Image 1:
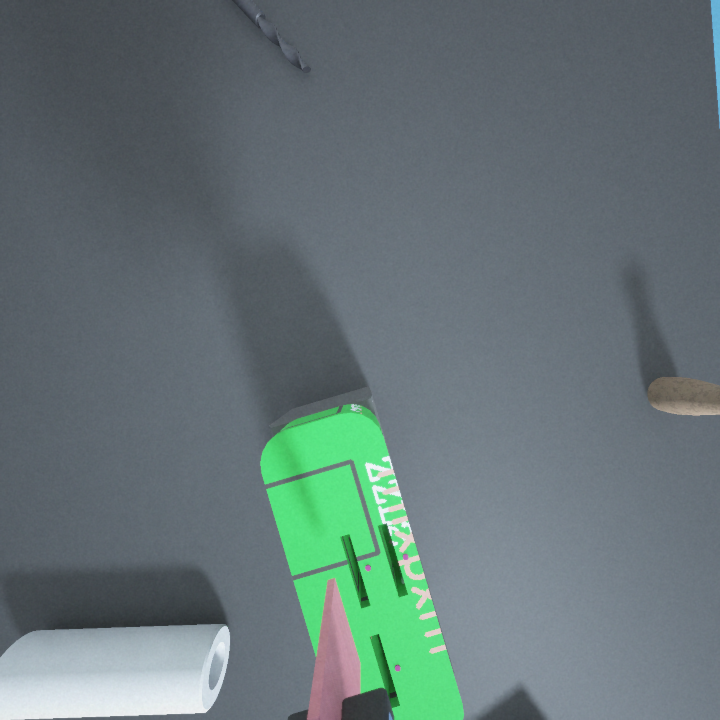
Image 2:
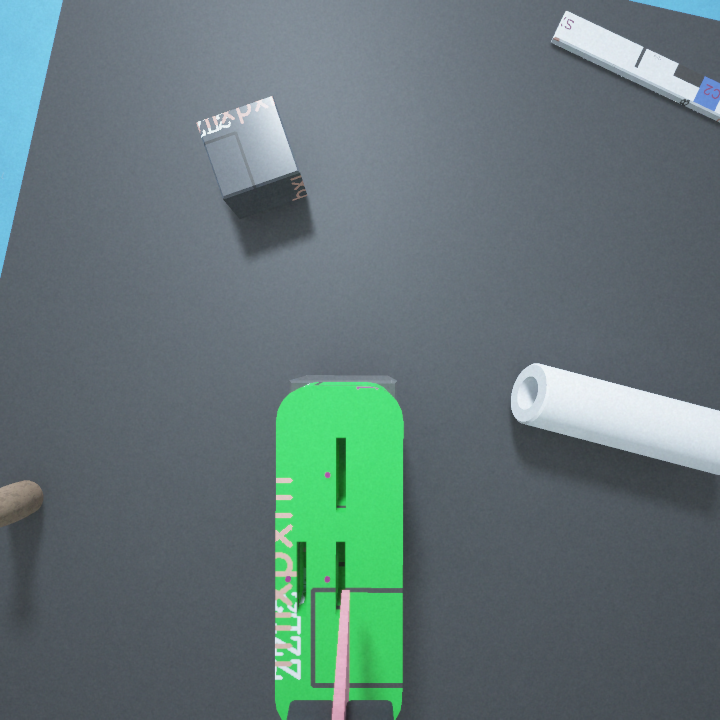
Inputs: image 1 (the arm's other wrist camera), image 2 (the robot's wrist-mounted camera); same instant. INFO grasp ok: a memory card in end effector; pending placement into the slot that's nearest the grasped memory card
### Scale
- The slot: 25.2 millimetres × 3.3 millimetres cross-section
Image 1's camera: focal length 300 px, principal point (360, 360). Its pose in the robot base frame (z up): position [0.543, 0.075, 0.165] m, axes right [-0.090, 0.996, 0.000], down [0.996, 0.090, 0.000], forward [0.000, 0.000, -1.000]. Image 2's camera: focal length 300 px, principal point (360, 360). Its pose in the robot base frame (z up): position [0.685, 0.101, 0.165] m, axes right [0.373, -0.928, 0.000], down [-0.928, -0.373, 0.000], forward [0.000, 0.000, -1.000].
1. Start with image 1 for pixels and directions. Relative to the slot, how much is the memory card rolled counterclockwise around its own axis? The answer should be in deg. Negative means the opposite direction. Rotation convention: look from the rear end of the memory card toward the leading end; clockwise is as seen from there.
0

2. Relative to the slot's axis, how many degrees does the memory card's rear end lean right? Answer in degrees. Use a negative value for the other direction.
0

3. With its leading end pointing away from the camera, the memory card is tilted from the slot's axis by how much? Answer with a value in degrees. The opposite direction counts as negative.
0

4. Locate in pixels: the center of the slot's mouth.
(355, 571)

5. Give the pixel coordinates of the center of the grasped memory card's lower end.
(343, 620)

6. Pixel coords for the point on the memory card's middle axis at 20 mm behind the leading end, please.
(338, 704)

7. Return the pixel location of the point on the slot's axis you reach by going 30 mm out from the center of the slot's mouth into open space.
(353, 660)

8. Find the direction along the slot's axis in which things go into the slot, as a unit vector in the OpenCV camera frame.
[0.00, 0.00, 1.00]

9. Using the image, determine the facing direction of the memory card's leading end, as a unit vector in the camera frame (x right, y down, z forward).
[0.00, 0.00, 1.00]

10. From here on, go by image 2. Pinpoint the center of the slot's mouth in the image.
(340, 578)

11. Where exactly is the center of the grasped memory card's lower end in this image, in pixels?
(345, 633)

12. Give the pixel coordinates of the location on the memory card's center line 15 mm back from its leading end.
(342, 694)

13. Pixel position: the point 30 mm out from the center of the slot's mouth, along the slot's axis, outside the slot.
(332, 671)

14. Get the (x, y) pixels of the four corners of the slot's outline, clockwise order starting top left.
(335, 541), (345, 541), (345, 616), (335, 616)

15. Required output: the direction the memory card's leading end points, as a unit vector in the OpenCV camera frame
[0.00, 0.00, 1.00]

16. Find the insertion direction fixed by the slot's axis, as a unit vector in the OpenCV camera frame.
[0.00, 0.00, 1.00]

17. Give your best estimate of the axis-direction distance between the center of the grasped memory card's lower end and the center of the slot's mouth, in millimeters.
19.1 mm

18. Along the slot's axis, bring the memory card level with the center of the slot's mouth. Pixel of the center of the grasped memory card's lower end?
(348, 581)

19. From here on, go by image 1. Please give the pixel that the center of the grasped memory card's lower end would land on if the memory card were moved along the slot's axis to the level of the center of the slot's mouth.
(347, 571)
